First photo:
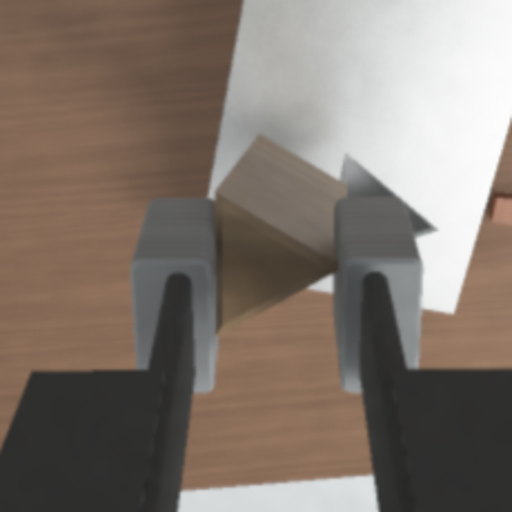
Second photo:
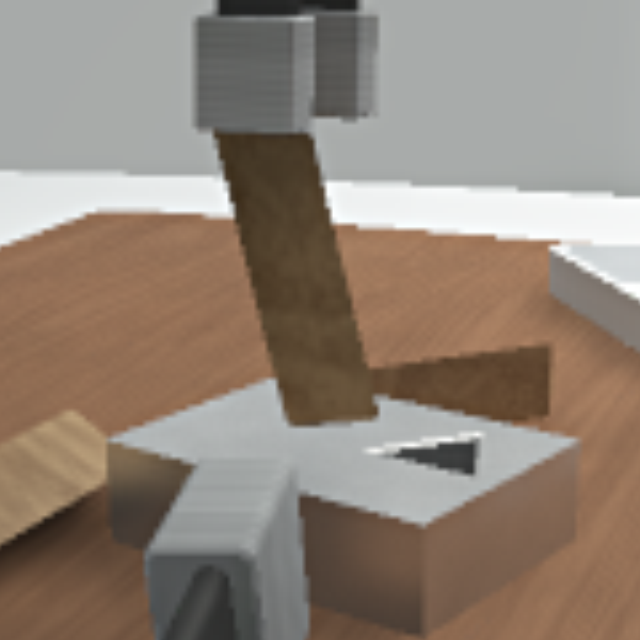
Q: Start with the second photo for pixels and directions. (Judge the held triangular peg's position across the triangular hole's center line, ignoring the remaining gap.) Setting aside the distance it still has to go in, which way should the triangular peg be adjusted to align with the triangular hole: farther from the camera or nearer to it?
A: Farther

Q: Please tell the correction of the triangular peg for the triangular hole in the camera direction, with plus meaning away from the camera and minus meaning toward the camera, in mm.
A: +10.1 mm

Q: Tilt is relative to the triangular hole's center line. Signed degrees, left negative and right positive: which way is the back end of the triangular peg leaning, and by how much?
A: -14°

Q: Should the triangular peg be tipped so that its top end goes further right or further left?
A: right

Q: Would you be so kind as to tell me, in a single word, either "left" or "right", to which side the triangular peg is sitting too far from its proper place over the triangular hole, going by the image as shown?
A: left

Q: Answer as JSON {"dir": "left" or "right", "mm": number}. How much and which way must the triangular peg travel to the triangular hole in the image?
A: {"dir": "right", "mm": 17.8}
